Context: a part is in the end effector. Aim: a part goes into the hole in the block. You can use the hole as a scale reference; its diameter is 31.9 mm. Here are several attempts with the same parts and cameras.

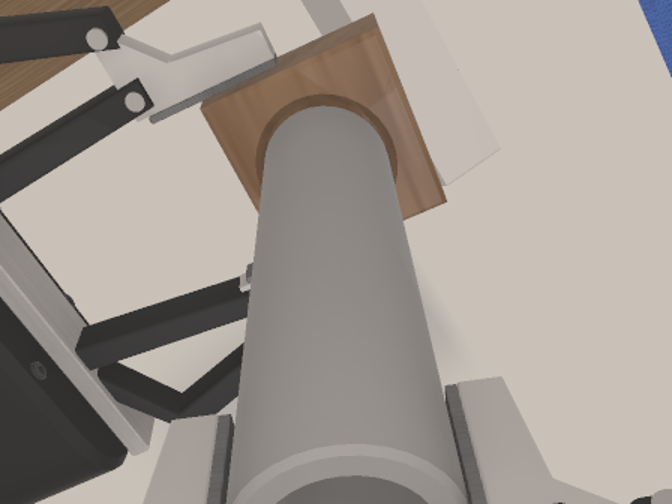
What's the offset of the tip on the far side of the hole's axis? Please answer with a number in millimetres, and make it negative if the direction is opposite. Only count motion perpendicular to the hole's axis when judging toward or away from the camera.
0.0

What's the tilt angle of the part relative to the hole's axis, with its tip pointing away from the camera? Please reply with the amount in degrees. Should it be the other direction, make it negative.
0

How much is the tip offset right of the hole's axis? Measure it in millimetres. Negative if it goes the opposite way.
0.0

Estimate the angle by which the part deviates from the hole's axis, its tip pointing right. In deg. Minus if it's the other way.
0

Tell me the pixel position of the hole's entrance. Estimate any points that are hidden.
(327, 167)

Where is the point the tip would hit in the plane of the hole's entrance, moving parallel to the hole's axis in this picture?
(327, 167)

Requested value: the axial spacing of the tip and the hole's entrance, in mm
2.1

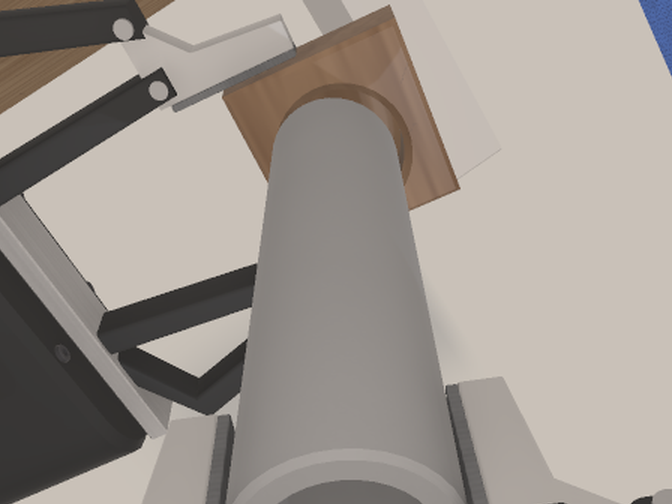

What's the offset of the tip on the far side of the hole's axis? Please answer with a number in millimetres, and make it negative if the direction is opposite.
-1.5

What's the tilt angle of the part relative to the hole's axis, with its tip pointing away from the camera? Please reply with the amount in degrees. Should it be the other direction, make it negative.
-1

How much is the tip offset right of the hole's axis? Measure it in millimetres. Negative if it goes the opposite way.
-2.5

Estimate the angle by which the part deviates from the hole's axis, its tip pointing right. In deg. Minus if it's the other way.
1

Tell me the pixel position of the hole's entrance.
(344, 155)

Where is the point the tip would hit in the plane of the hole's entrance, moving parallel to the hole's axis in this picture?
(334, 149)

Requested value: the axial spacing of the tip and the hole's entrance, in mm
9.7

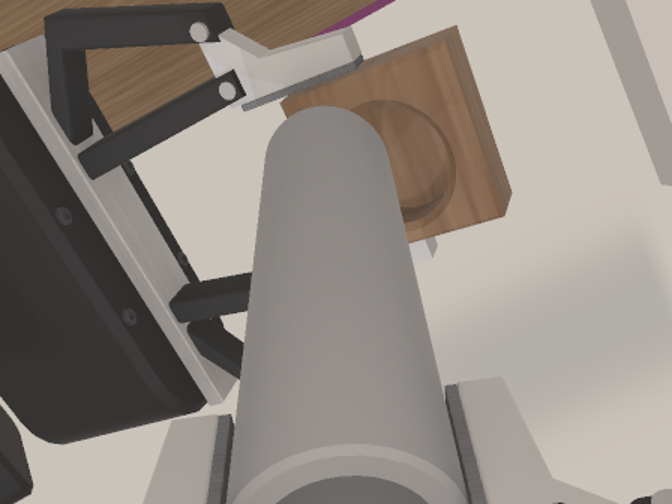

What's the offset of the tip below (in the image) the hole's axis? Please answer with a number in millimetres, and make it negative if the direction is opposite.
-4.0

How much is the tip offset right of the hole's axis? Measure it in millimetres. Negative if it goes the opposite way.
-12.7

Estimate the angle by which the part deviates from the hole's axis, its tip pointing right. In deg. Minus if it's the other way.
-18

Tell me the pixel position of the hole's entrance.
(390, 169)

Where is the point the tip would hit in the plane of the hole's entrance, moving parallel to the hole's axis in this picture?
(343, 151)

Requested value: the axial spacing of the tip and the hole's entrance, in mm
13.9
